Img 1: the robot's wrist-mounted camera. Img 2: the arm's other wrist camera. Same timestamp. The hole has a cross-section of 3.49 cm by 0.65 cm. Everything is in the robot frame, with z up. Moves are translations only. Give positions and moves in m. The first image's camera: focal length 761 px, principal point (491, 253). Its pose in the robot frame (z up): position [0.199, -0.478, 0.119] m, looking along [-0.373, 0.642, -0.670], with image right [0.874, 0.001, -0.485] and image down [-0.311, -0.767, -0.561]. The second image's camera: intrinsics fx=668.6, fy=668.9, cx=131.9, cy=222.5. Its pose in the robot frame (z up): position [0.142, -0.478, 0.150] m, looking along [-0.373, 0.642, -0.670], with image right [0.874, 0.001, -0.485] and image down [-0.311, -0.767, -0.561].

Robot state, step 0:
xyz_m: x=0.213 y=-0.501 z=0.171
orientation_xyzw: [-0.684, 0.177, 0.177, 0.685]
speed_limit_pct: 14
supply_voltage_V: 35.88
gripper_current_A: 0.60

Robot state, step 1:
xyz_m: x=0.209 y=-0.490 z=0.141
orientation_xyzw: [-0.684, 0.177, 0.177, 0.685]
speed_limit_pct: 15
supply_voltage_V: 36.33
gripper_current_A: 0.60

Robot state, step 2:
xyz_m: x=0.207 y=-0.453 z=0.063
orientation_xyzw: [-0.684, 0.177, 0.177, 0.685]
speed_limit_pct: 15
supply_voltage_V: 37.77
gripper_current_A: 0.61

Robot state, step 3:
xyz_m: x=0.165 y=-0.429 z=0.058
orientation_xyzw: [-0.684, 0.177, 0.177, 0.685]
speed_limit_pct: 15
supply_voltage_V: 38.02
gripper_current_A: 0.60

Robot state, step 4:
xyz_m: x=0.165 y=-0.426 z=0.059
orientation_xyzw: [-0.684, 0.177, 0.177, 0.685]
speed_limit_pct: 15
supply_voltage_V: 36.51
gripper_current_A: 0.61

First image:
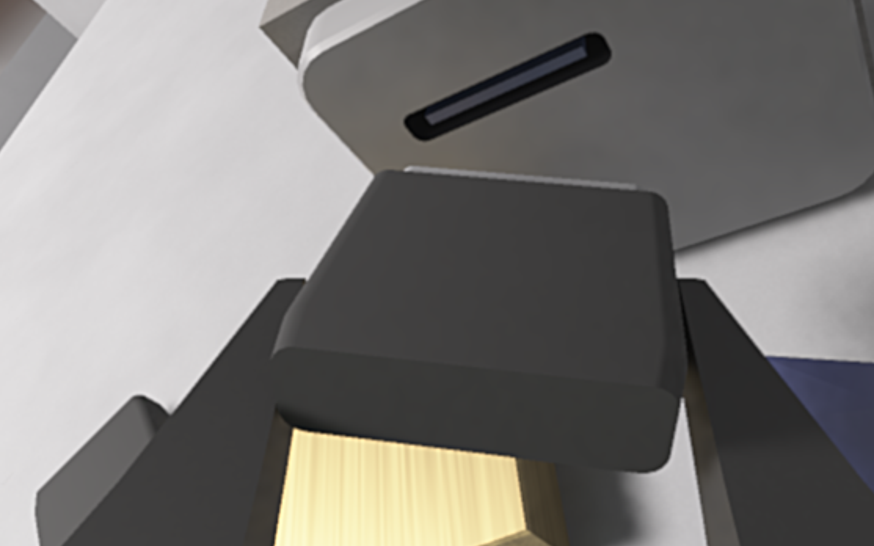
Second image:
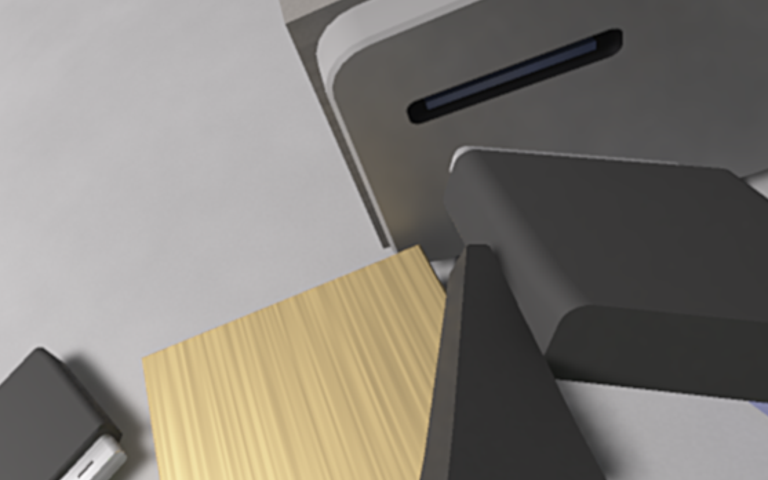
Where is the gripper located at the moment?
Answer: x=0.165 y=-0.426 z=0.059
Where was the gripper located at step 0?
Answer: x=0.213 y=-0.501 z=0.171
